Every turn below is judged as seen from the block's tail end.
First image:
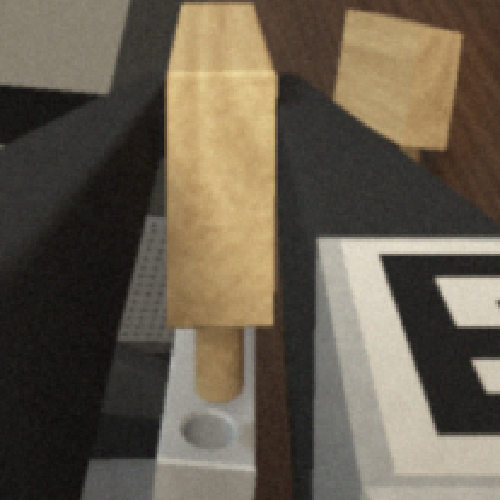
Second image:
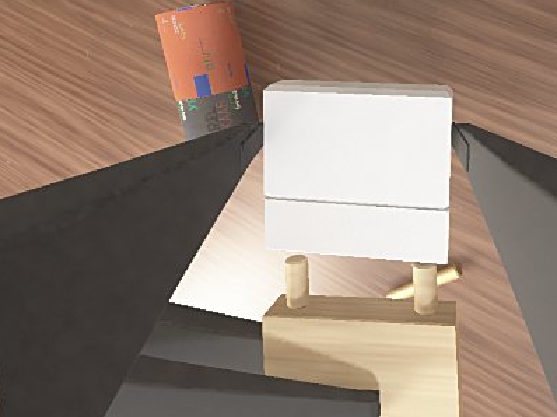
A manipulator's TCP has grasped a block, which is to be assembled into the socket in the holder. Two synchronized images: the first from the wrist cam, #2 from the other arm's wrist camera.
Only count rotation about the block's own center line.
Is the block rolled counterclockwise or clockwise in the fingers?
counterclockwise
